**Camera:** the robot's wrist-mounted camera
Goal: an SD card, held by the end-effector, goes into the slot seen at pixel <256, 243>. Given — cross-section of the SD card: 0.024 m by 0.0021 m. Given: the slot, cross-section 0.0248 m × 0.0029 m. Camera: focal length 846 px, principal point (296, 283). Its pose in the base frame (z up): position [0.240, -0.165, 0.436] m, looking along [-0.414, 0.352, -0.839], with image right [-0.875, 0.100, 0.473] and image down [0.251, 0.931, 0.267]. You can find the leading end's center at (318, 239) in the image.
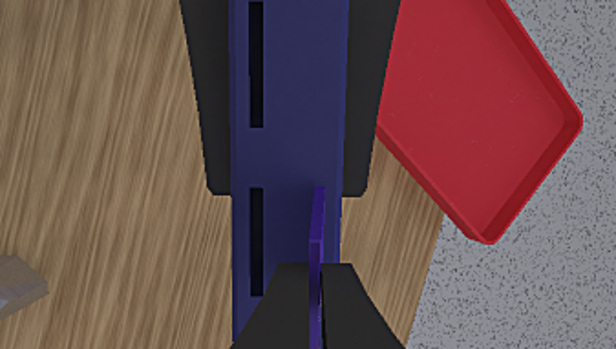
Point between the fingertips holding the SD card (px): (314, 278)
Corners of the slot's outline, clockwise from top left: (249, 187), (263, 187), (263, 297), (250, 296)
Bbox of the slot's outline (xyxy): [249, 187, 263, 297]
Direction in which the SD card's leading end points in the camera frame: [0.05, -0.40, 0.91]
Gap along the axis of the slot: 1 mm
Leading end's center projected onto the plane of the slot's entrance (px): (318, 238)
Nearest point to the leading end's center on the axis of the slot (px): (256, 244)
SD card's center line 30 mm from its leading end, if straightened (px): (321, 290)

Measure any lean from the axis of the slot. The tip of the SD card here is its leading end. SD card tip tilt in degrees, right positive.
2

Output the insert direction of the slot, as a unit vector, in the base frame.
[-0.48, 0.00, -0.88]

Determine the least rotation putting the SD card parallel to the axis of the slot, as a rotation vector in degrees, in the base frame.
[2, -3, -1]

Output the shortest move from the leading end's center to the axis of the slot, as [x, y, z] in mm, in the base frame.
[11.8, -0.2, -6.5]

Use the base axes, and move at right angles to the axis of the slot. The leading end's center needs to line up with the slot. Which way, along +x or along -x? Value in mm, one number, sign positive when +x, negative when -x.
12

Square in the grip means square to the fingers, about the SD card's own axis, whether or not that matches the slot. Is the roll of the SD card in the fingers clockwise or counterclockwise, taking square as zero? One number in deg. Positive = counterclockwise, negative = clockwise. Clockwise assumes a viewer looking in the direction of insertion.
0

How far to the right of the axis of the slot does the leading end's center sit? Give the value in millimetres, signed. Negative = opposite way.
13

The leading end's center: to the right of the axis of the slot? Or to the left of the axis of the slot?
Right

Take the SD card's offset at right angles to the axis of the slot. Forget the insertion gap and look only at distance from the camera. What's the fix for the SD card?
Move it away from the camera.

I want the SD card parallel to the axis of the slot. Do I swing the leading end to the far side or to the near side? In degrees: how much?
Far side, 3°

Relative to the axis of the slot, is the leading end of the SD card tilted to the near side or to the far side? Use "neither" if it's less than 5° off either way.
neither
